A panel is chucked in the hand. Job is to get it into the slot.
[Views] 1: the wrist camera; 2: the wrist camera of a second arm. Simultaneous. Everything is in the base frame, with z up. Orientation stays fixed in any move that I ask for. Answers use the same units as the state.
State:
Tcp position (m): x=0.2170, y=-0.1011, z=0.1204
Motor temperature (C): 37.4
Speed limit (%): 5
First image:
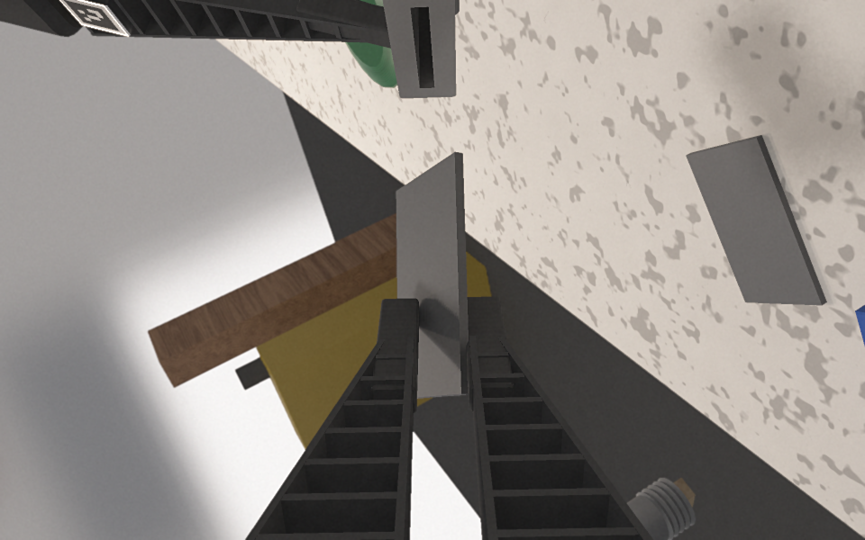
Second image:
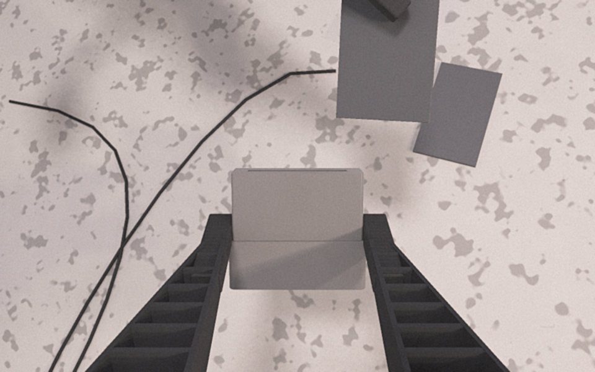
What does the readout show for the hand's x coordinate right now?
0.2170
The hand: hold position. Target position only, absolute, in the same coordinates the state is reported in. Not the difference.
x=0.2170, y=-0.1011, z=0.1204
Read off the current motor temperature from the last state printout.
37.4 C
